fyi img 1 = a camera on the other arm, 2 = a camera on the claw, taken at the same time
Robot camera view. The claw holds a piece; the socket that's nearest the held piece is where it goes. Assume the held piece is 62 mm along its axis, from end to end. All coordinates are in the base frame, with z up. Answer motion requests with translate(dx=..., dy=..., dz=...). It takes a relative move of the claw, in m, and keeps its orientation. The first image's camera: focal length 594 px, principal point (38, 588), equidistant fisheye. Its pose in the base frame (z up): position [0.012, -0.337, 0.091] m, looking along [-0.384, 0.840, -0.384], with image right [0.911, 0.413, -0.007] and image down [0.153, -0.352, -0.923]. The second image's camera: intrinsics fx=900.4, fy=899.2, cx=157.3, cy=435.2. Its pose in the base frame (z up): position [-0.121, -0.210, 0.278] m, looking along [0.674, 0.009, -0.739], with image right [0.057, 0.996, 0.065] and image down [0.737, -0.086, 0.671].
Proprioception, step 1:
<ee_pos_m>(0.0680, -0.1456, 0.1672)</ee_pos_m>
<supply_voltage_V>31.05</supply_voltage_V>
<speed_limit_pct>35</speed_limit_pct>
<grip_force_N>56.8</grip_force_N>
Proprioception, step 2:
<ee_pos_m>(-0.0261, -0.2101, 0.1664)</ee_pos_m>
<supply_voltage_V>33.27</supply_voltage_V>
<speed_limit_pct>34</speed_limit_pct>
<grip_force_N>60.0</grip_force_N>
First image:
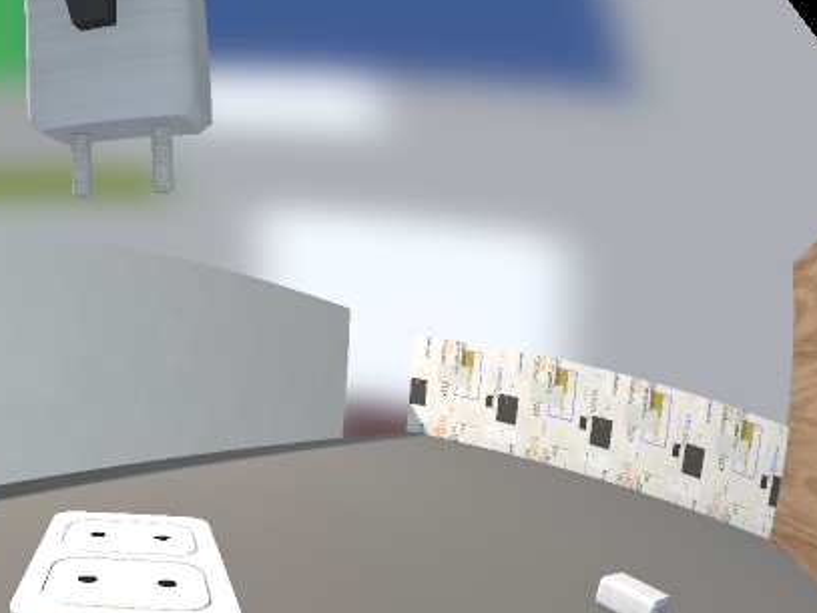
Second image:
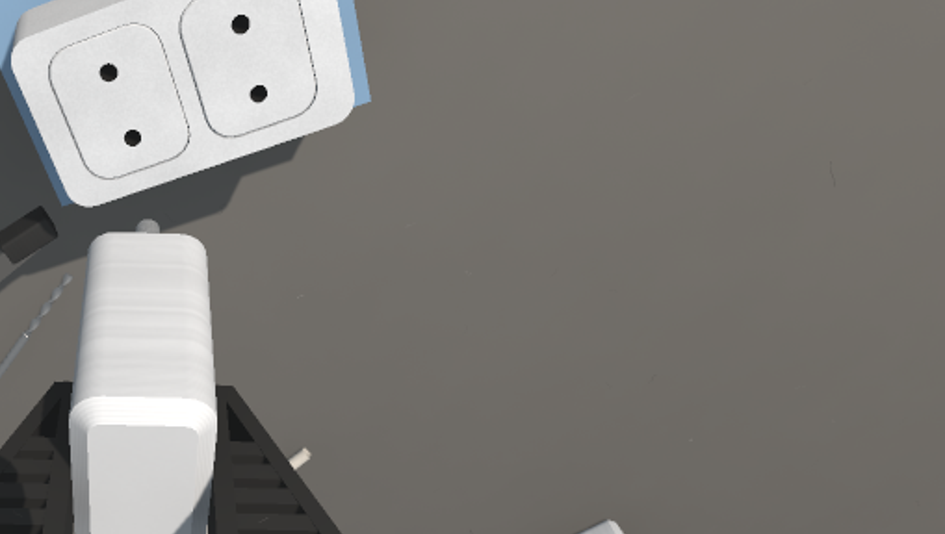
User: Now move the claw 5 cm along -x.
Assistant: translate(dx=-0.0500, dy=0.0000, dz=0.0000)
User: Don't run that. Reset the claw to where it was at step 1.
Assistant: translate(dx=0.0941, dy=0.0645, dz=0.0008)
